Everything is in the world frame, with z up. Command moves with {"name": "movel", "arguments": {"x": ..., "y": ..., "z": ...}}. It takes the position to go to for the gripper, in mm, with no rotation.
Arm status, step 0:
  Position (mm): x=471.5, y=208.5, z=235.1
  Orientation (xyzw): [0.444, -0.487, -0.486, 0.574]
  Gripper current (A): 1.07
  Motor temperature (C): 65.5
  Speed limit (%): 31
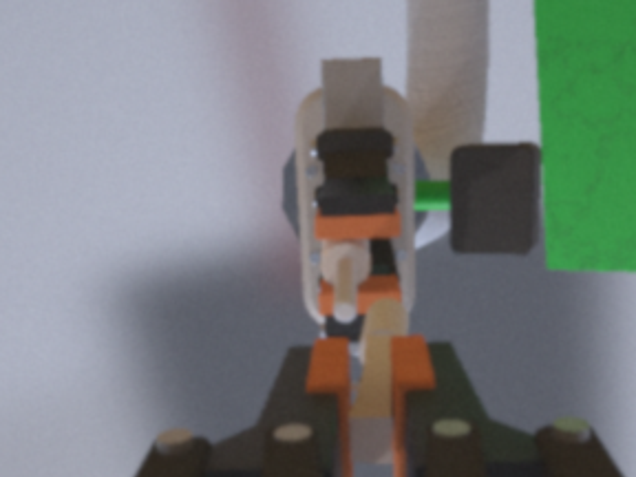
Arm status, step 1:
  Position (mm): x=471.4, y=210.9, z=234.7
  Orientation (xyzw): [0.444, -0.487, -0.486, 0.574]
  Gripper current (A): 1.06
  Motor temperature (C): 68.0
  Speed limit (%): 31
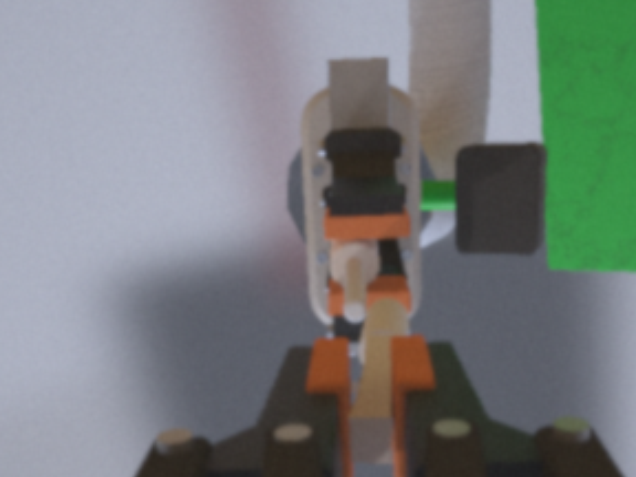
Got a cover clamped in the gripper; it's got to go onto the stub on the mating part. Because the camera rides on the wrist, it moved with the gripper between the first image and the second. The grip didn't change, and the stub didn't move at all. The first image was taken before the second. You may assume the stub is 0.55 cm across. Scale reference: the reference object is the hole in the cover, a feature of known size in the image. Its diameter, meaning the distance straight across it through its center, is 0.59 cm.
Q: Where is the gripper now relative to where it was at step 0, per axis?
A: x=-0.1, y=2.4, z=-0.4
